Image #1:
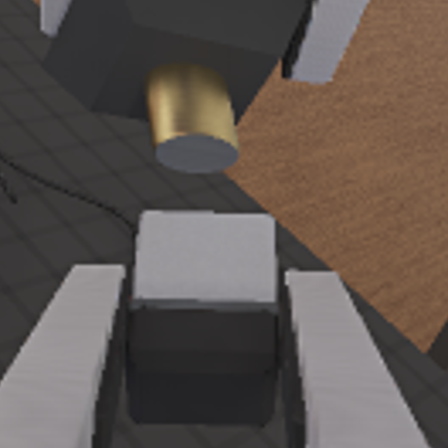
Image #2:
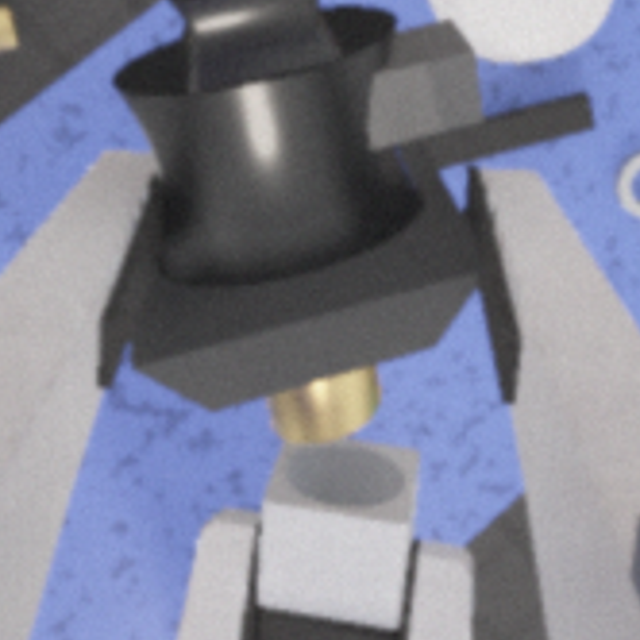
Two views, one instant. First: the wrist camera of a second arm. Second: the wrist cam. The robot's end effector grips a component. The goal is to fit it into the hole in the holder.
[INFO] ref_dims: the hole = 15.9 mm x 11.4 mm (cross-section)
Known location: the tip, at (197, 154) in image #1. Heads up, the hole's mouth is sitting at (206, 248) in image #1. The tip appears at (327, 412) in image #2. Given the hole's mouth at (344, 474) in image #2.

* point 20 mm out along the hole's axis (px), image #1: (209, 154)
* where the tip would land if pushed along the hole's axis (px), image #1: (194, 217)
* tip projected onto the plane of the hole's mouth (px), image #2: (321, 505)
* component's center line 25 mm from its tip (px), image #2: (295, 245)
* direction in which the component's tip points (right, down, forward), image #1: [0.16, 0.71, -0.68]
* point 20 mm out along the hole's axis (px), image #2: (354, 337)
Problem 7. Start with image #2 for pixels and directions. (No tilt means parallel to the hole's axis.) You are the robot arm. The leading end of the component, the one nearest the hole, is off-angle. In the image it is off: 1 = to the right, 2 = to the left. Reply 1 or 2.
1
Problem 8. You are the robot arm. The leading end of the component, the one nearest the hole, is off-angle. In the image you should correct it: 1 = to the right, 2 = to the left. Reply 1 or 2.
2
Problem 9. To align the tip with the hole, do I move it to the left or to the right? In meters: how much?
0.003 m right
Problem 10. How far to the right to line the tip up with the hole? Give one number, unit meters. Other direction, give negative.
+0.003
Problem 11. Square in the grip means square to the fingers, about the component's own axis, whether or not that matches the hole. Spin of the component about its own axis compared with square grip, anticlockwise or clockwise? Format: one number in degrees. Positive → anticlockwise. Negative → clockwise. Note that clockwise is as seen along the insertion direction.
+13
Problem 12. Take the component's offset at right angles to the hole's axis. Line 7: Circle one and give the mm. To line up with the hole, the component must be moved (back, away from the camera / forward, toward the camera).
Back, away from the camera, 6 mm
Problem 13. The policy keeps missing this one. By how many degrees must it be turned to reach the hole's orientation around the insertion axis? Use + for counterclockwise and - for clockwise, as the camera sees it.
-22°
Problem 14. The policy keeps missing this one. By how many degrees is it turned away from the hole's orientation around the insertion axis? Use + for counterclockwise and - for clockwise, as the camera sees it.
22°
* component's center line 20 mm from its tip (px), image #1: (181, 58)
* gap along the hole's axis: 0.013 m
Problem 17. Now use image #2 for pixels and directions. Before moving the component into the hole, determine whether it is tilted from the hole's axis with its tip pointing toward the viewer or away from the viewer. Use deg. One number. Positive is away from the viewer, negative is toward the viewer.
+9
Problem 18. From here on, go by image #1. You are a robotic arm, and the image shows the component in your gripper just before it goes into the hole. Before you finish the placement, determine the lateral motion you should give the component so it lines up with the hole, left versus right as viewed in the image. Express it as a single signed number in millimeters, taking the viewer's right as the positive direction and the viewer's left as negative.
+2 mm
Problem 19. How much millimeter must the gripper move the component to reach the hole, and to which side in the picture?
2 mm to the right
